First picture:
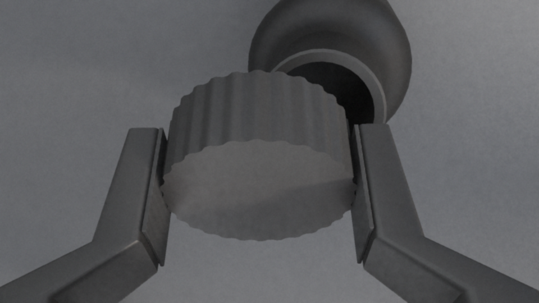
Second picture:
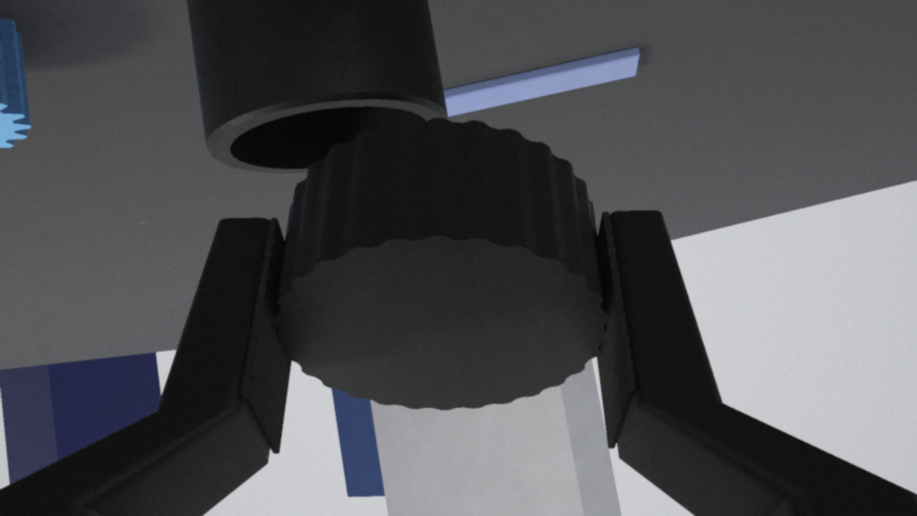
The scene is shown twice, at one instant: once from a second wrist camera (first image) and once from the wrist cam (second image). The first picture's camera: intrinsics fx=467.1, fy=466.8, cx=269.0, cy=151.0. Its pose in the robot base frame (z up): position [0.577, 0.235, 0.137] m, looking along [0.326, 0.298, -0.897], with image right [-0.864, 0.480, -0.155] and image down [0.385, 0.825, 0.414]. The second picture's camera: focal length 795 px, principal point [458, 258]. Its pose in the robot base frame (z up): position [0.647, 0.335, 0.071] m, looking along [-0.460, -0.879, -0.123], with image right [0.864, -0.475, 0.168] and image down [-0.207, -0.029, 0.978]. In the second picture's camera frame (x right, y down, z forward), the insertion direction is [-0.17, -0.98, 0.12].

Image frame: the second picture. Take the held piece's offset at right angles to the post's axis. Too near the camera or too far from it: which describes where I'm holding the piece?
Too near the camera.

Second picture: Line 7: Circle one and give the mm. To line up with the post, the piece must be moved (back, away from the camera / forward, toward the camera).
Back, away from the camera, 1 mm

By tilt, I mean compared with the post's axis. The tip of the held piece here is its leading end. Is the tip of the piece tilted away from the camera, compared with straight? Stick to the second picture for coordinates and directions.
Yes

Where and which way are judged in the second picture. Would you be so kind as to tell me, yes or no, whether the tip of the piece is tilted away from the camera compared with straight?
Yes

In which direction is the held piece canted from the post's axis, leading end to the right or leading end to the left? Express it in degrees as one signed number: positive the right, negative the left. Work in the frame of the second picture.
10

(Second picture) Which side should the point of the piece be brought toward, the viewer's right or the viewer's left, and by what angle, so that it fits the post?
The viewer's left, 10°
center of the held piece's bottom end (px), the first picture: [259, 134]
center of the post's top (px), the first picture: [320, 113]
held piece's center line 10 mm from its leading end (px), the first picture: [259, 178]
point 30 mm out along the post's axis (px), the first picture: [309, 181]
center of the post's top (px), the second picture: [330, 140]
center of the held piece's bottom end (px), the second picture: [442, 228]
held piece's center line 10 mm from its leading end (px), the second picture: [442, 303]
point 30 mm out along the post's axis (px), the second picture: [371, 406]
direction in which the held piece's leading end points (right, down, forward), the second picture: [-0.01, -0.81, 0.59]
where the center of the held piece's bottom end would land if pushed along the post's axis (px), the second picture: [424, 124]
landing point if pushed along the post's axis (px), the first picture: [269, 112]

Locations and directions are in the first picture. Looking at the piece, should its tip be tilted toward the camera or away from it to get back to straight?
away
